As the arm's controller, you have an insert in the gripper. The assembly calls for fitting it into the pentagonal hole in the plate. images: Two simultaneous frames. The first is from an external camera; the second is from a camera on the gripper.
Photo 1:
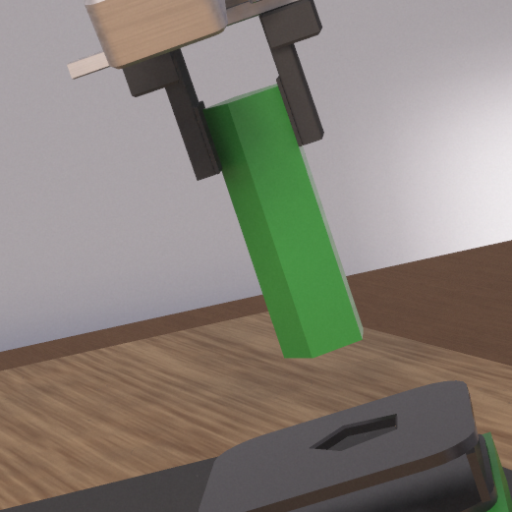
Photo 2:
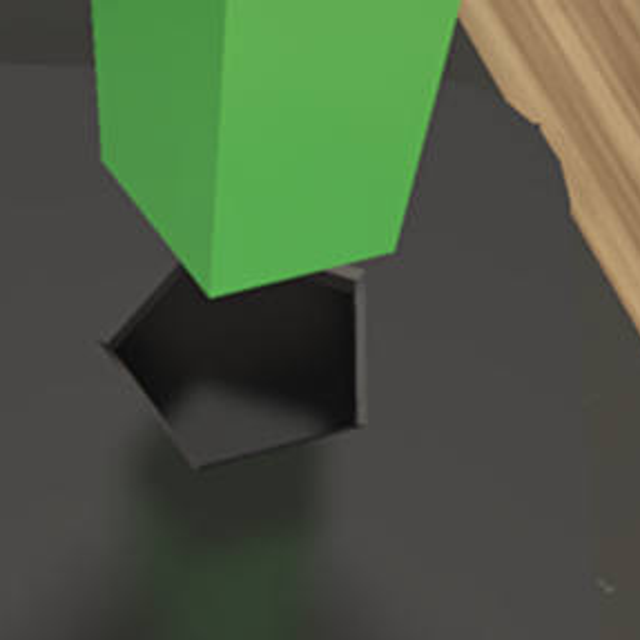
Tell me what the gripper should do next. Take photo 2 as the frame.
It's lined up and straight, so guide it straight in.
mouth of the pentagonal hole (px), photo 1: [357, 433]
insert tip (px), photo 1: [327, 344]
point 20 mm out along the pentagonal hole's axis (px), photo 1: [339, 380]
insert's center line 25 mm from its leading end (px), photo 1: [305, 277]
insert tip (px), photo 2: [262, 165]
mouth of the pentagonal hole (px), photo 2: [245, 343]
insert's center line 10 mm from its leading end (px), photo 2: [269, 95]
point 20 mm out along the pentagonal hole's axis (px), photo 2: [254, 246]
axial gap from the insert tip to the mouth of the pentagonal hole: 0.0330 m
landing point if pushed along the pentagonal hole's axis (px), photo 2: [245, 341]
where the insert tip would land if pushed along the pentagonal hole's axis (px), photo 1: [357, 433]
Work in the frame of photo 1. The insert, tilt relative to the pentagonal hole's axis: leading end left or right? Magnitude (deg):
0°
